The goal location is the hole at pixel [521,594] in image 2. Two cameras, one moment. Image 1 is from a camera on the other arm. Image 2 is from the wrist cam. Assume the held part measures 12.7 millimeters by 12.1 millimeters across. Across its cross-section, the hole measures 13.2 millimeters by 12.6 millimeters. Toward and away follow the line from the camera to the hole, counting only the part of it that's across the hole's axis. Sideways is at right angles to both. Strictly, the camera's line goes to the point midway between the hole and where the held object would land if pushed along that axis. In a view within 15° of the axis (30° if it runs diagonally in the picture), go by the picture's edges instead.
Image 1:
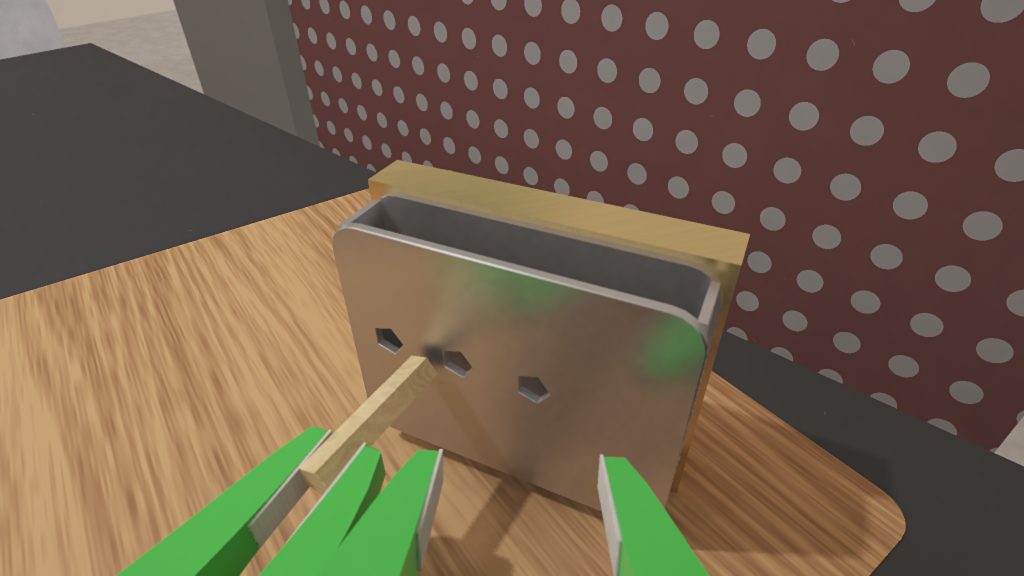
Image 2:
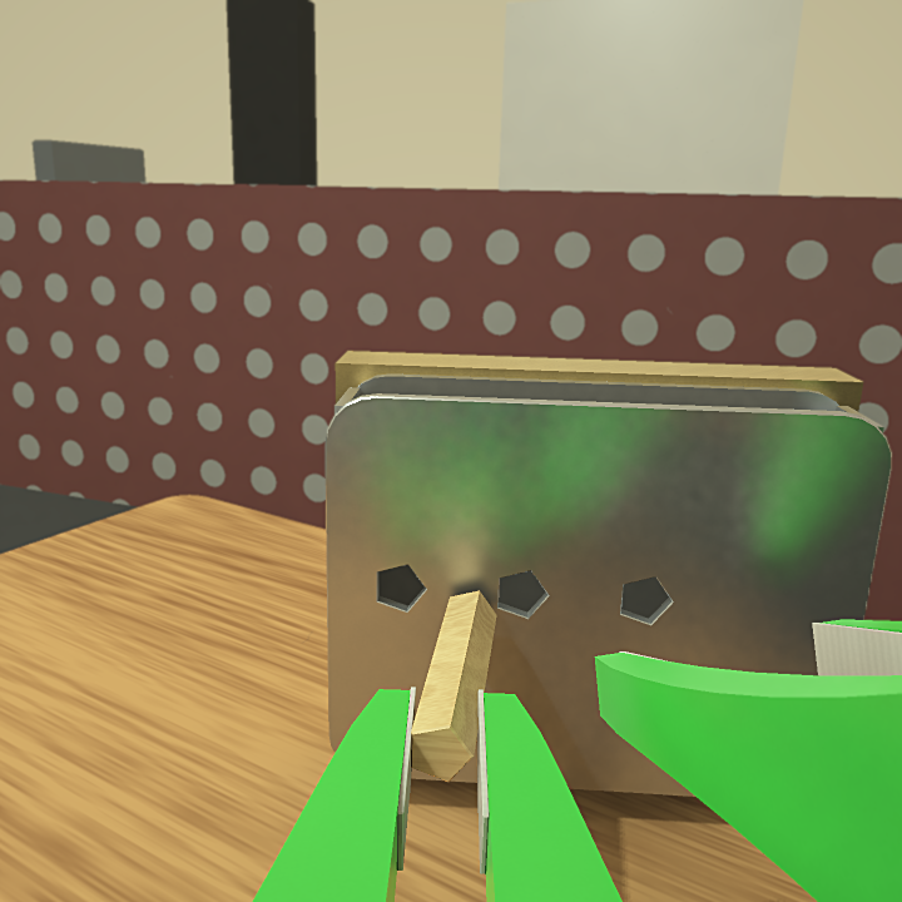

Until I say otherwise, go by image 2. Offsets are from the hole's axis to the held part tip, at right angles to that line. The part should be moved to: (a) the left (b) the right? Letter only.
b
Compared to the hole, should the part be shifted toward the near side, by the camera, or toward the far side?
Toward the near side, 3 mm.
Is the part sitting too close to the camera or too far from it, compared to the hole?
Too far
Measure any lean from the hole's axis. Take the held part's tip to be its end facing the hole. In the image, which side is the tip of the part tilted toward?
Right
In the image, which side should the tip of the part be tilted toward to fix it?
Left
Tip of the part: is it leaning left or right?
Right.
